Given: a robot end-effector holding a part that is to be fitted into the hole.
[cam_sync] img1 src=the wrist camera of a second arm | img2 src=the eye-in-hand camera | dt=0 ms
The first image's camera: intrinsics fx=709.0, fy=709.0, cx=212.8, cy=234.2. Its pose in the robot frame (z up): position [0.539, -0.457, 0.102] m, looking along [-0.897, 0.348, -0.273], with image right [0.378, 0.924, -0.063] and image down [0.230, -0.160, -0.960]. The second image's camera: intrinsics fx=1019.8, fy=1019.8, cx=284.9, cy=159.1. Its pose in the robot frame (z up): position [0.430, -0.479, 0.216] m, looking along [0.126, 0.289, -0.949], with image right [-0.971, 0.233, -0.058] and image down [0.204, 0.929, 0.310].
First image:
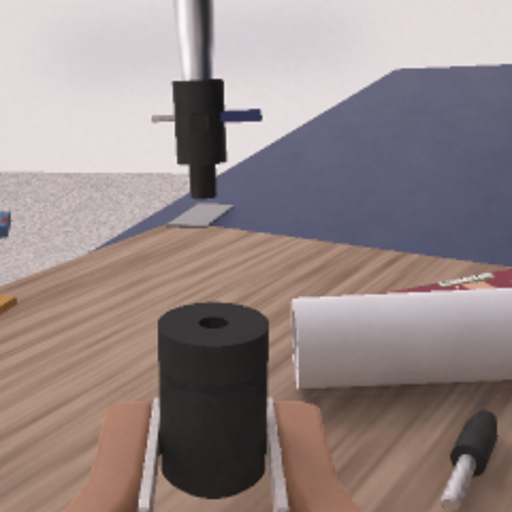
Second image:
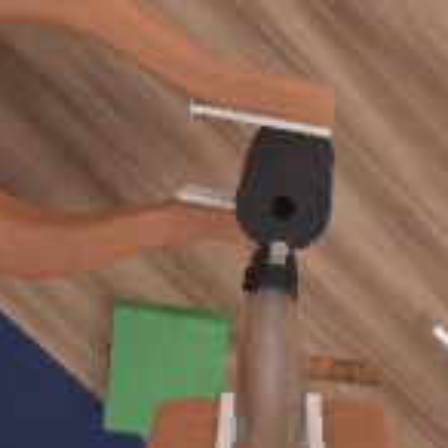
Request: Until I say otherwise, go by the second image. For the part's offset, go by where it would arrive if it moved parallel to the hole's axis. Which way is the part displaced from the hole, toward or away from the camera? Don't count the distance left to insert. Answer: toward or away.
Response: toward
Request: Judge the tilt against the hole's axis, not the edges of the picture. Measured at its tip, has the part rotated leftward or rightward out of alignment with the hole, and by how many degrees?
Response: Leftward, 4°
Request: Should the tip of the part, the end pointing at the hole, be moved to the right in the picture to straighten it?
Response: Yes
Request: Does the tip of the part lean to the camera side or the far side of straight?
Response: It leans to the far side, by 3°.
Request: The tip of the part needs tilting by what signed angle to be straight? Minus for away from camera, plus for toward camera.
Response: +3°
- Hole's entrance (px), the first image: x=213, y=322
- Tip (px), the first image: x=203, y=197
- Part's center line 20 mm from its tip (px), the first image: x=195, y=41
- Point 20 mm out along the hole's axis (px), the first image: x=213, y=182
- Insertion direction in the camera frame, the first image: [0.00, 0.96, 0.27]
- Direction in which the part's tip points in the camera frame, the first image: [0.05, 0.98, 0.21]
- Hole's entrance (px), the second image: x=282, y=208
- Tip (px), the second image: x=273, y=251
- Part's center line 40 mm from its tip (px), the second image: x=270, y=407
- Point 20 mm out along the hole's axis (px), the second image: x=272, y=265
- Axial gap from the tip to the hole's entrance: 18.0 mm
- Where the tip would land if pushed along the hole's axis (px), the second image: x=282, y=201
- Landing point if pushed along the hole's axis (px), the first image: x=204, y=323
